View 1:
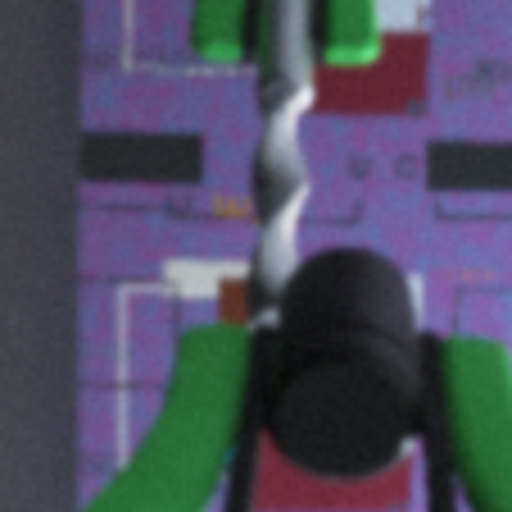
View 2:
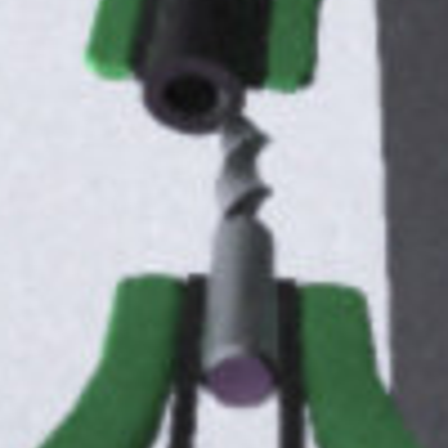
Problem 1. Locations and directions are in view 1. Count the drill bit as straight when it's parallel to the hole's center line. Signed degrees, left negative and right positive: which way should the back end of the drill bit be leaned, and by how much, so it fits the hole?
+3.7°
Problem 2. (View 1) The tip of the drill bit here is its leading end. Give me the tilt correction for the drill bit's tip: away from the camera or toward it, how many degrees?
Toward the camera, 24.1°
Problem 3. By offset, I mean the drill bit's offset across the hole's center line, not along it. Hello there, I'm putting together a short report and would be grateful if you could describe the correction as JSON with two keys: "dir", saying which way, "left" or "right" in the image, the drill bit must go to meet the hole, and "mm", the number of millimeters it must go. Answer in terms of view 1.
{"dir": "right", "mm": 8}
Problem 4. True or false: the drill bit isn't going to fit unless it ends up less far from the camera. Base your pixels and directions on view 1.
True
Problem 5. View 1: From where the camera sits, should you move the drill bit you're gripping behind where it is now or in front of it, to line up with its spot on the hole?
In front
